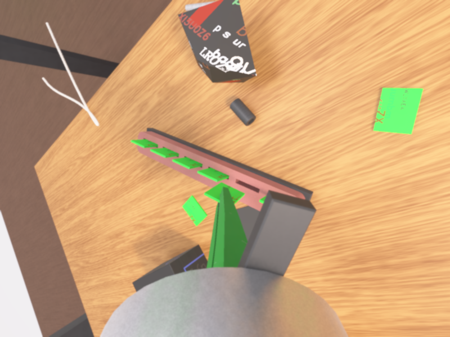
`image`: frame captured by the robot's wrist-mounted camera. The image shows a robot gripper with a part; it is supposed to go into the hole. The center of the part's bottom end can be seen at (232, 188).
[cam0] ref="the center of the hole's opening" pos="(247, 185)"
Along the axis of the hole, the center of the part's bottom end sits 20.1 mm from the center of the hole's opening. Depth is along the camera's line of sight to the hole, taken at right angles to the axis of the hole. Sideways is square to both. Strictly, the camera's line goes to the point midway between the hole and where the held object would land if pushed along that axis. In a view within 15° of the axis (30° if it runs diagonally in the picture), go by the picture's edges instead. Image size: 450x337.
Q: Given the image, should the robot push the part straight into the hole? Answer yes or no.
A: No. Tilt the part's back end 6 deg toward the top of the picture and 6 deg further from the camera, pivoting on its leading end. Roll it 5 deg anticlockwise, as seen from its back end. Move the part 3.1 mm toward the bottom of the picture and 3.0 mm nearer to the camera. Then push it straight in.

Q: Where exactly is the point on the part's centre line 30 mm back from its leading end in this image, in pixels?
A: (218, 199)

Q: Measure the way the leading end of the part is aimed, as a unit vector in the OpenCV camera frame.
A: [0.41, -0.21, 0.89]

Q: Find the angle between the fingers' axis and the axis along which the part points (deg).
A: 26 deg

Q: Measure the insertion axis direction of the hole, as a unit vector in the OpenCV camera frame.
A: [0.53, -0.15, 0.83]

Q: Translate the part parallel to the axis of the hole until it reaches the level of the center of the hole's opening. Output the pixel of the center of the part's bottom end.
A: (243, 184)

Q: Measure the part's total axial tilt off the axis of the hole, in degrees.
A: 8 deg
